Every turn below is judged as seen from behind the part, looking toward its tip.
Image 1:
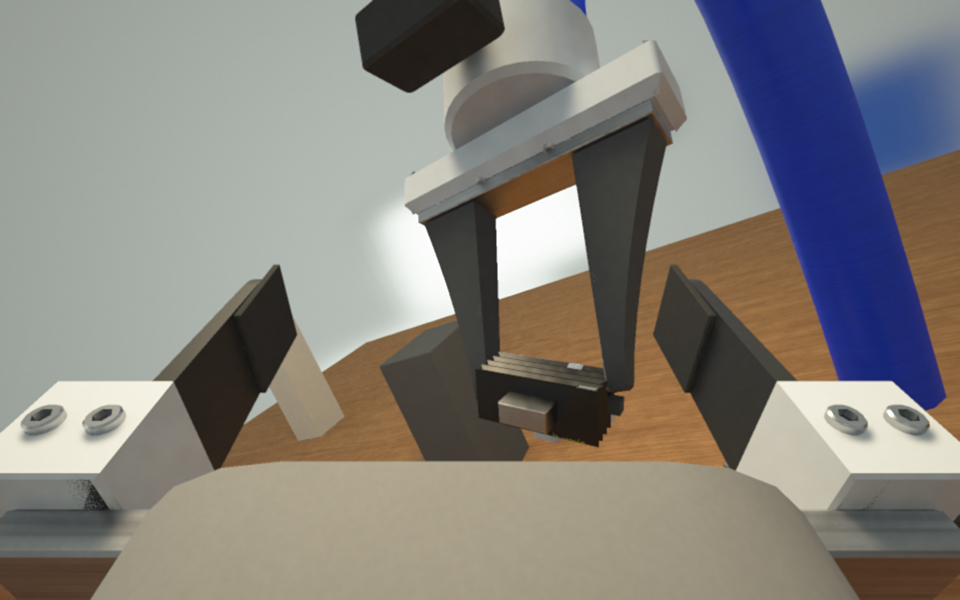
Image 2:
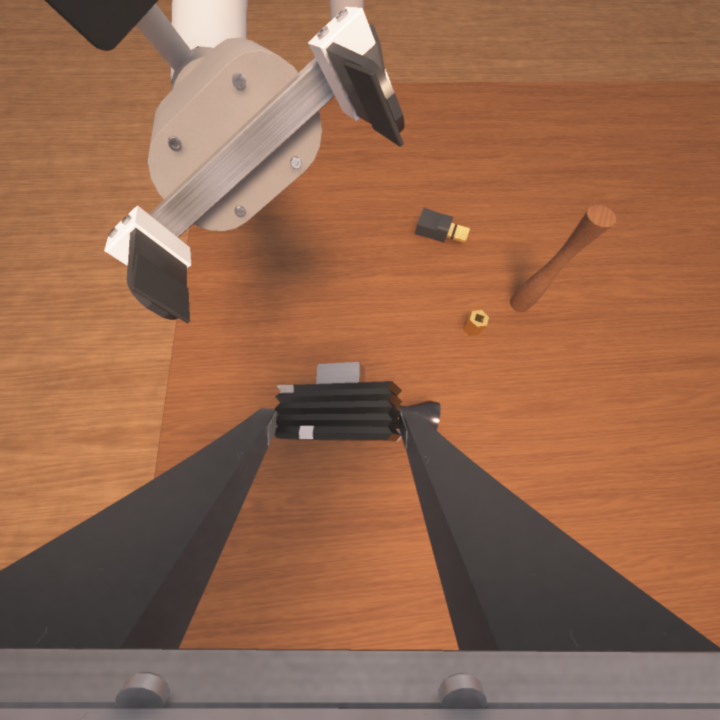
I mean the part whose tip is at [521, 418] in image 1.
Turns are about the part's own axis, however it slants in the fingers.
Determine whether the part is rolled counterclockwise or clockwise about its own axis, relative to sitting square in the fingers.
Counterclockwise

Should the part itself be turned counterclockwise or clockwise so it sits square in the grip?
Clockwise
